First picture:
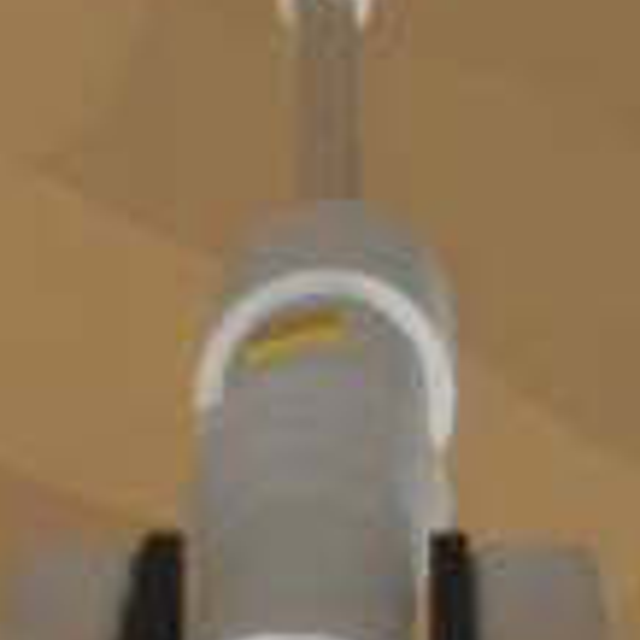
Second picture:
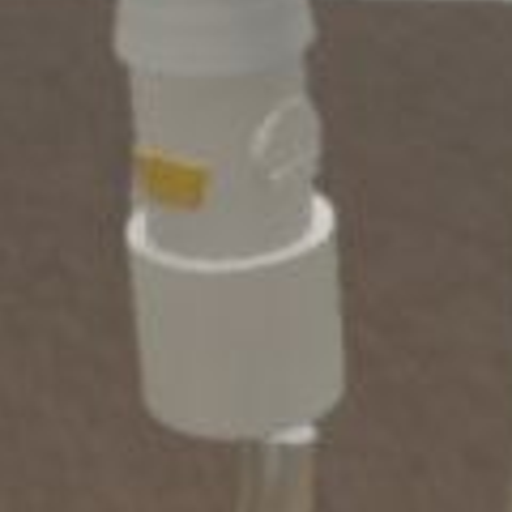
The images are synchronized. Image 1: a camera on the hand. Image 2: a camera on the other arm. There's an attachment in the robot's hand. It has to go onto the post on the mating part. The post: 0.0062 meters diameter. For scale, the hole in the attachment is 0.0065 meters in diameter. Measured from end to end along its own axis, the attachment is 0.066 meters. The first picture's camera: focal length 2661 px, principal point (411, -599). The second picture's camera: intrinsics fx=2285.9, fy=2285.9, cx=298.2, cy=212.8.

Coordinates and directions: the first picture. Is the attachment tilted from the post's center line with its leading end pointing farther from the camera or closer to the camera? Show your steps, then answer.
Leading end at (332, 316)
30 mm back along its center line: (317, 485)
If it were straight, that would be at (338, 581)
The difference has a component of 89.5 px closer to the camera
At about 14.63 px/mm, that's 89.5 / 14.63 = 6.1 mm
Its tail end leans asin(6.1 / 30) = 12° that way, so its leading end points farther from the camera
So: farther

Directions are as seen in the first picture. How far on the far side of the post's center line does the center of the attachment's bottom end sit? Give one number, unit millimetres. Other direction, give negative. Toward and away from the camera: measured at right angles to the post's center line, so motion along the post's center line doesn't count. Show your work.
The first picture: leading end at (332, 316), post at (331, 335)
The second picture: leading end at (244, 389), post at (280, 430)
Let g be the gap along the axis, d the offset away from the first picture's camera, and s the offset to the right in the first picture
s ≈ 0.1 mm
In the first picture it looks -1.3 mm out along the axis: 0.52 g + 0.86 d = -1.3
In the second picture it looks 3.3 mm out along the axis: 0.93 g + 0.24 d + 0.27 s = 3.3
Solving: g = 4.6 mm, d = -4.3 mm
So: -4.3
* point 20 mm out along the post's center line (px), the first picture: (334, 498)
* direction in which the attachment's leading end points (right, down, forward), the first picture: [0.00, 0.00, 1.00]
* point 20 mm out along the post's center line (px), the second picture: (295, 210)
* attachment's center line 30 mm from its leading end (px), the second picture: (216, 62)
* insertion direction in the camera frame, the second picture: [-0.07, 0.96, 0.27]
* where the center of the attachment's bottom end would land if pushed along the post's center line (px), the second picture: (241, 440)
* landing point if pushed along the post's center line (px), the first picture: (331, 282)

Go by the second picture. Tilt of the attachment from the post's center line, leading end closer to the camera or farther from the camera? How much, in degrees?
farther, 9°

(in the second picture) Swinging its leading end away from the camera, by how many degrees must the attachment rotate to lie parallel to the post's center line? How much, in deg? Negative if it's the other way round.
-9
